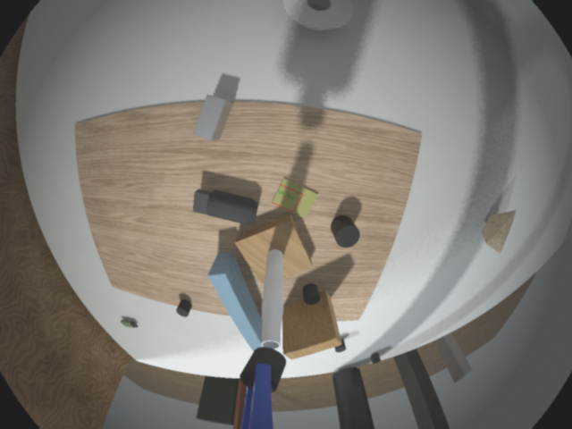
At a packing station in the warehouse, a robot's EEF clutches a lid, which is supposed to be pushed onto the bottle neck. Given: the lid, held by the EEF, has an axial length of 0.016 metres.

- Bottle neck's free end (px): (270, 345)
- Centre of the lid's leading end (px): (269, 358)
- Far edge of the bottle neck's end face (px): (270, 349)
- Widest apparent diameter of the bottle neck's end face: 20 px
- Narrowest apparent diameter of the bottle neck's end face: 9 px
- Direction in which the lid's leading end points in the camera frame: [0.25, -0.15, 0.96]
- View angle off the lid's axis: 53°
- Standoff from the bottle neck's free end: 12.6 mm
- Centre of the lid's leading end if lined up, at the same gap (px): (270, 364)
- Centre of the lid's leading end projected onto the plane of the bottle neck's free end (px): (270, 337)
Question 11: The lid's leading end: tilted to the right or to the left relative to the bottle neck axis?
Right
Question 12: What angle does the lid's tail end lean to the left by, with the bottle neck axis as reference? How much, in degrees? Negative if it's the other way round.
16
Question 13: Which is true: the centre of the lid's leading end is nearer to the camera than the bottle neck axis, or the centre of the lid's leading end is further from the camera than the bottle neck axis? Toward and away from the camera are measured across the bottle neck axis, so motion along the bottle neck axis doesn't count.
Nearer
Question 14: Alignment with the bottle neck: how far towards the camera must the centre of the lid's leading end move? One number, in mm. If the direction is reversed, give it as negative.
-8.3
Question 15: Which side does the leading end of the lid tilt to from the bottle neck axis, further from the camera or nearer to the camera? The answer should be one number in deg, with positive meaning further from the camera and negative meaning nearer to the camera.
13
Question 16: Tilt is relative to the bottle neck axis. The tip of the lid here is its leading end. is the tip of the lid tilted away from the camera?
yes
